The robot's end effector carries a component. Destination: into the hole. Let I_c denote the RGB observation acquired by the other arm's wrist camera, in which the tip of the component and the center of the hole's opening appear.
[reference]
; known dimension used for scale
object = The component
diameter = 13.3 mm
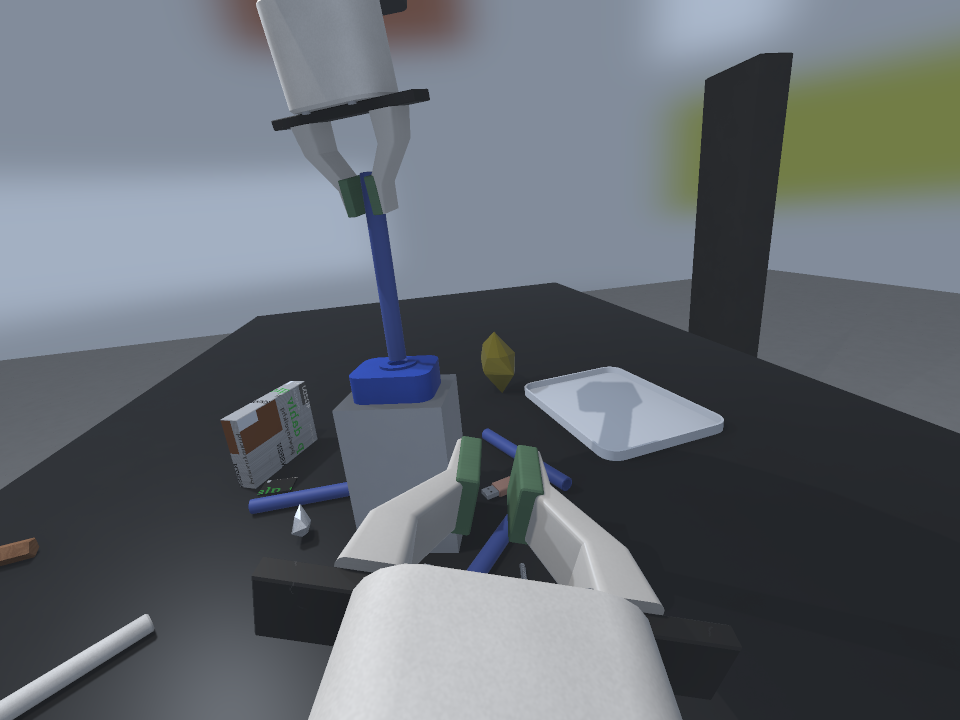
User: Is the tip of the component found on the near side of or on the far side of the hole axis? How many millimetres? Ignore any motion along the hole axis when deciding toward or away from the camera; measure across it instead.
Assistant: Can't tell exactly from this view: somewhere between 3.0 mm to the near side and 8.0 mm to the far side. I'd look again from closer, or from another side.

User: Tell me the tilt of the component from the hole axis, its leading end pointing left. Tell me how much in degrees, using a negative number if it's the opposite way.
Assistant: 0

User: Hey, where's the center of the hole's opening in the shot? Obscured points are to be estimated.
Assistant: [398, 361]

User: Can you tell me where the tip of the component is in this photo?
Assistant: [397, 358]

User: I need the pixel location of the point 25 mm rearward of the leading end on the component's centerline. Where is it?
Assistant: [392, 326]

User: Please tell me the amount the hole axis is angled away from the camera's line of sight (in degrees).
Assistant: 73

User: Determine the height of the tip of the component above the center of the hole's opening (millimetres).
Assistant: 2.9

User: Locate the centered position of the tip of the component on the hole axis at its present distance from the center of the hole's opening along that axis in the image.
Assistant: [397, 358]

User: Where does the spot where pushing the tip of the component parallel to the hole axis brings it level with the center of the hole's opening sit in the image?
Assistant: [398, 361]

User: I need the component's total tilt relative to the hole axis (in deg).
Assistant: 0
